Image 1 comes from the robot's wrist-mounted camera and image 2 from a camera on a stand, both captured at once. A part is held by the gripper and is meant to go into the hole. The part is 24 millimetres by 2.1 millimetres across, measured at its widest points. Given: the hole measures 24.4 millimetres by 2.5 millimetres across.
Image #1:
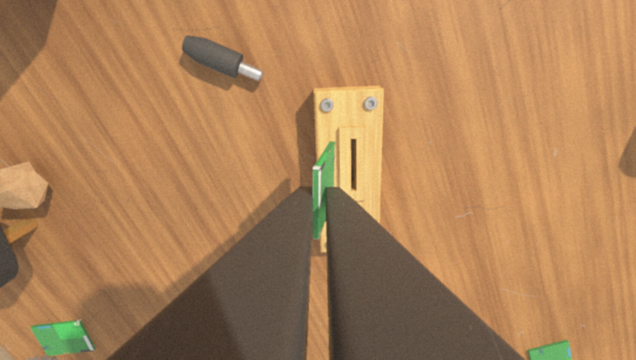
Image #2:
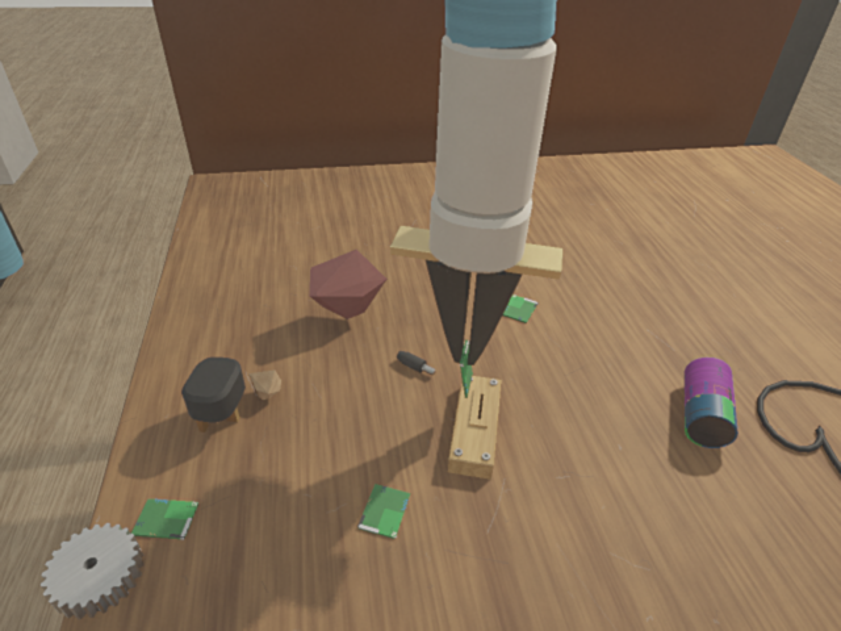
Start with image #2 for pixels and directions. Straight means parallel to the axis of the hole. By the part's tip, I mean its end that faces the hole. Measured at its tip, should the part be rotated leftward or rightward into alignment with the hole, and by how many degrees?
Leftward, 10.5°

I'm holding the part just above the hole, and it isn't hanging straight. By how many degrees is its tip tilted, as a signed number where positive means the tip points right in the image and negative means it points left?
10.5°

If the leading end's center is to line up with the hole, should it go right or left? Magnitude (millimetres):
Right, 10.1 mm

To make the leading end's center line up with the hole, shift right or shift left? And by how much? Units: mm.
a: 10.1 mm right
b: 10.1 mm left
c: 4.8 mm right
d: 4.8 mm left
a

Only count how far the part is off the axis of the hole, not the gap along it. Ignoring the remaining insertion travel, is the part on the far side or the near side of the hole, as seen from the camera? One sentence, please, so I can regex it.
It is on the far side.

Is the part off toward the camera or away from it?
away

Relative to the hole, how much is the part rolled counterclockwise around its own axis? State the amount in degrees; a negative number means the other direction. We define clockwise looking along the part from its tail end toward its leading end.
-2.8
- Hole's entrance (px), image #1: (353, 165)
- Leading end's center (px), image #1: (331, 170)
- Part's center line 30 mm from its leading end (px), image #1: (317, 202)
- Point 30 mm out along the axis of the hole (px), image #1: (361, 192)
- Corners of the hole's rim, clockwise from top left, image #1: (350, 138), (356, 138), (356, 190), (350, 190)
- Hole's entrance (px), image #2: (480, 406)
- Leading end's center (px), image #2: (468, 385)
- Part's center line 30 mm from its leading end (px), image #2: (464, 353)
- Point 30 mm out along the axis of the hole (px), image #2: (485, 376)
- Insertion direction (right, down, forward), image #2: [-0.03, 0.77, 0.64]
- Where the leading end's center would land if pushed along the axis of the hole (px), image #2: (467, 400)
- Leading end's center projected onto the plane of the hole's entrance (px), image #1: (330, 159)
